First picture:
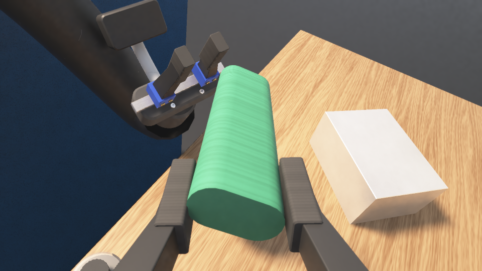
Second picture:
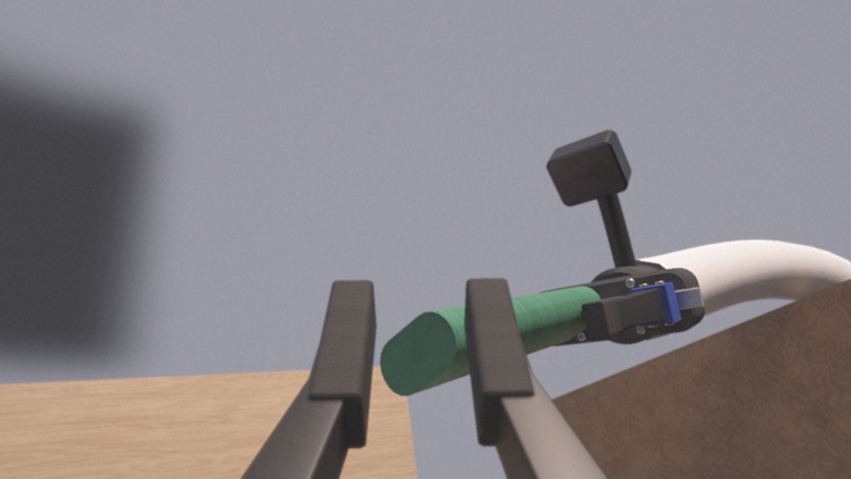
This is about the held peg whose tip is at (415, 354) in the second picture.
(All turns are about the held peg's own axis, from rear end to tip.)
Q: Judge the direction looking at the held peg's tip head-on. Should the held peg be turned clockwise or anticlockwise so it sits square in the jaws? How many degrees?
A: 23 degrees clockwise
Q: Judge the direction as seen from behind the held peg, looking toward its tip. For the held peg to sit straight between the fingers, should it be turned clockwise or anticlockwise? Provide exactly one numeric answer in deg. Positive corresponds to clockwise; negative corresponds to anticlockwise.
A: -23
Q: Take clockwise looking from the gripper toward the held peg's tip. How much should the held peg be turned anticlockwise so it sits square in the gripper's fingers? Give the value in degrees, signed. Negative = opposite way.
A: 23
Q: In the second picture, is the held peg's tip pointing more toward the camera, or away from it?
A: Toward
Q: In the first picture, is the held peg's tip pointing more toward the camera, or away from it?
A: Away
